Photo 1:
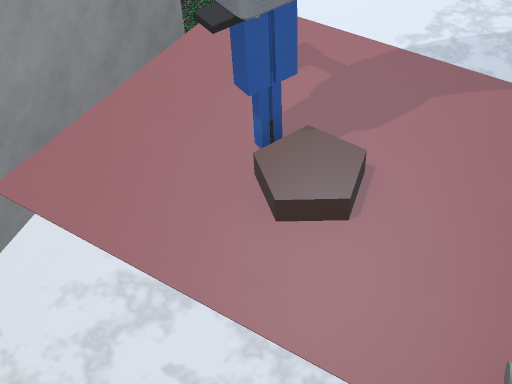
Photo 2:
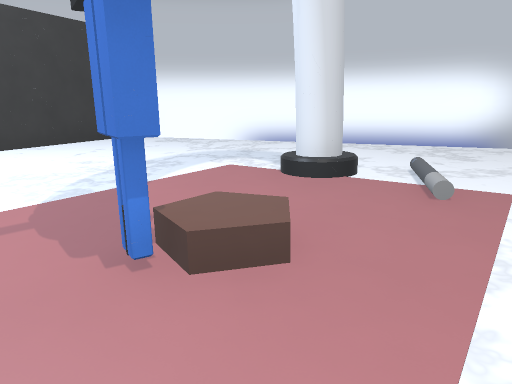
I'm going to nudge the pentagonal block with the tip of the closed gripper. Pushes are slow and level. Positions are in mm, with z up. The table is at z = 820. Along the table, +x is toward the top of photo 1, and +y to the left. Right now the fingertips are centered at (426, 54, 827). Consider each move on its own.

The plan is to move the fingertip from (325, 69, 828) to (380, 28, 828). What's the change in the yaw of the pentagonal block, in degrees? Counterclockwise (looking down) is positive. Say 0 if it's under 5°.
0

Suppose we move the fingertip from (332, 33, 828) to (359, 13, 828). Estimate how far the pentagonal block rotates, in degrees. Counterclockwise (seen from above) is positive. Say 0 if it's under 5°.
22

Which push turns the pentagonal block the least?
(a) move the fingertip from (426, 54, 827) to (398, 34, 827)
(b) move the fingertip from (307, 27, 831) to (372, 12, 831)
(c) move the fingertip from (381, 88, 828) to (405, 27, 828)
(a)

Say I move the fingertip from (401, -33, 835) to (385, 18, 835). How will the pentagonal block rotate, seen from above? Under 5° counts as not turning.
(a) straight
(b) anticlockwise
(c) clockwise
a

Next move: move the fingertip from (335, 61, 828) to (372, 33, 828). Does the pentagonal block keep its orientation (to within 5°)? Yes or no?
Yes
